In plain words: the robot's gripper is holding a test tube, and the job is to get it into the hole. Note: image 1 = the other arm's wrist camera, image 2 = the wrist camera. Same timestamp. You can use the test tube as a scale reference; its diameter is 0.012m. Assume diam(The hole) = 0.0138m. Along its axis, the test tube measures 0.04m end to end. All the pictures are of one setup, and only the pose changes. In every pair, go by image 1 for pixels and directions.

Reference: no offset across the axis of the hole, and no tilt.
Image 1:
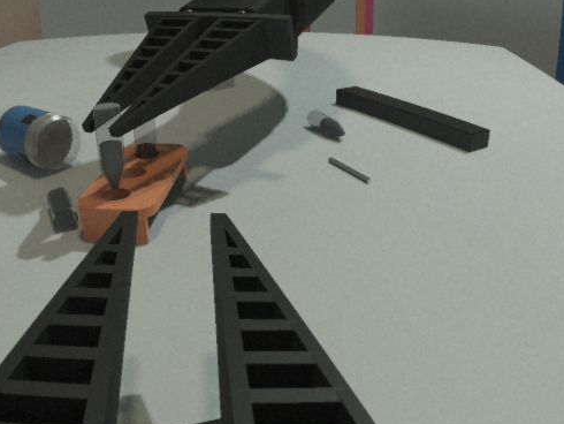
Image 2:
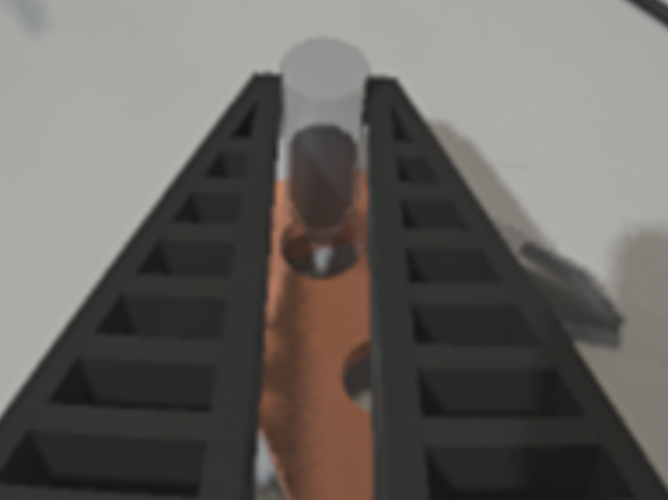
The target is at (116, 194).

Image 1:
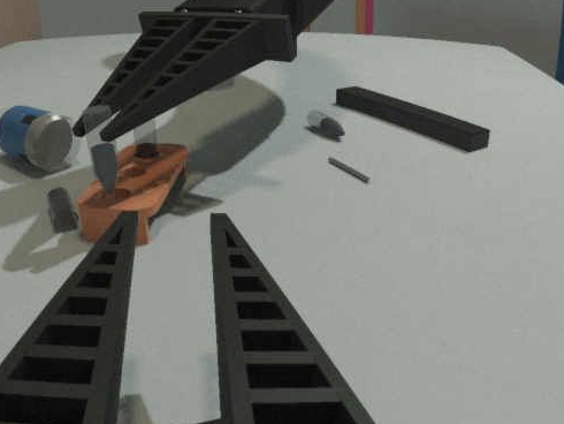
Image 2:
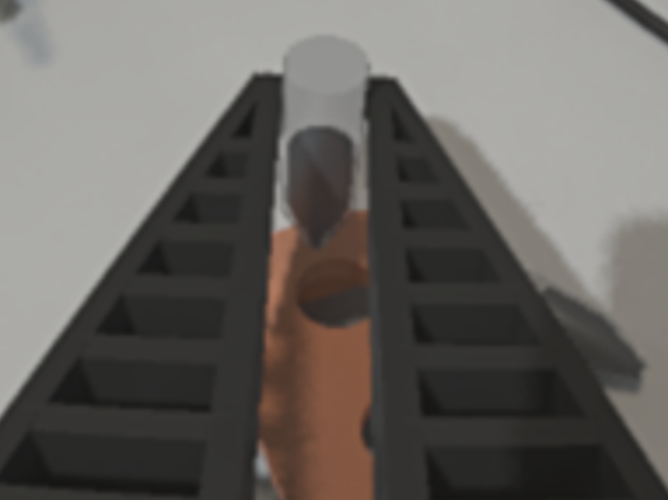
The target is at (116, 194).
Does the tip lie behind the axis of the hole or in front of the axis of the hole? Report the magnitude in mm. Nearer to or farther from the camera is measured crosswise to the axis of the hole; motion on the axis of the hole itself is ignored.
In front, 7.7 mm
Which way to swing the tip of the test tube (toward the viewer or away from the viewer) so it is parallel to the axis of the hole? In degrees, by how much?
Toward, 1°
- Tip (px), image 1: (110, 194)
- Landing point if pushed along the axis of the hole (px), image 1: (111, 201)

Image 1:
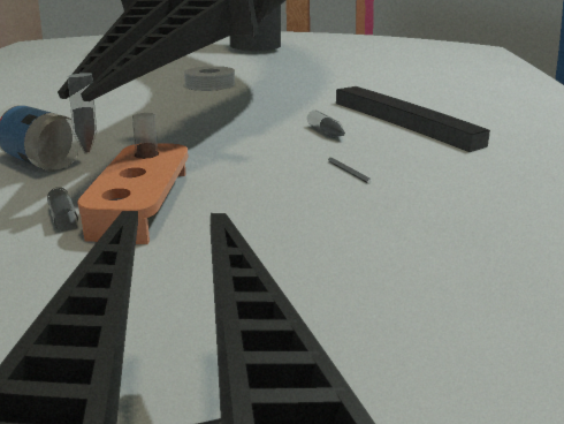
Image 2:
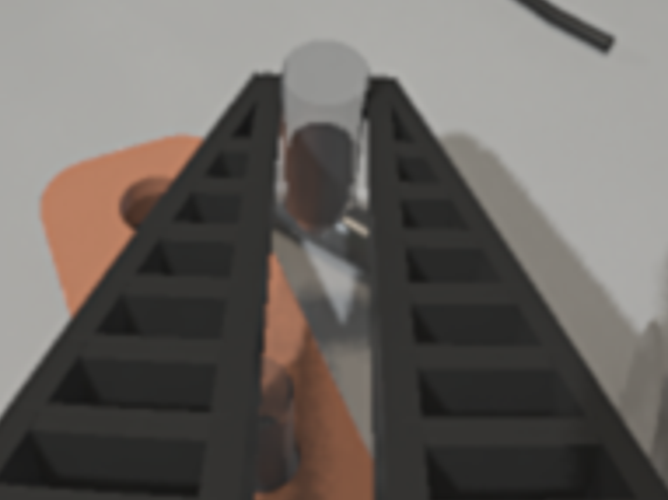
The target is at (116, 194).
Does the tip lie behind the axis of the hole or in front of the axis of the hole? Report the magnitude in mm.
Behind, 30.3 mm
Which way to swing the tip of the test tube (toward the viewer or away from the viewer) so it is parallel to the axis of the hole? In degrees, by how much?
Away, 3°
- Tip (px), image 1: (87, 153)
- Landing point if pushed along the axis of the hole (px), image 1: (89, 174)
